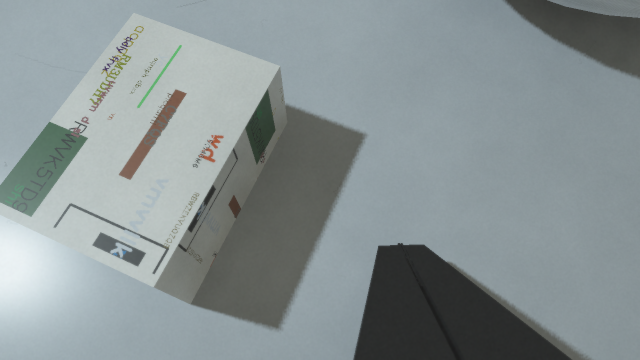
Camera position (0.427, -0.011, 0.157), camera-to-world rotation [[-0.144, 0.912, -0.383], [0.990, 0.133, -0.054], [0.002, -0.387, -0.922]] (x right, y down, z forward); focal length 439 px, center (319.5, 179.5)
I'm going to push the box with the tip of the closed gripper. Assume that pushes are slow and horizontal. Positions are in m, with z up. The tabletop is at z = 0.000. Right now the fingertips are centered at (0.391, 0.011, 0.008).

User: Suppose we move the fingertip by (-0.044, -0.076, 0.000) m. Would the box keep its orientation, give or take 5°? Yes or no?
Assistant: No

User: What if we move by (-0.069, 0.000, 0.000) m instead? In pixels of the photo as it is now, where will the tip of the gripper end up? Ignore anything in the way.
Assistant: (412, 92)

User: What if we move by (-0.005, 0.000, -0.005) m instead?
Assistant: (397, 252)
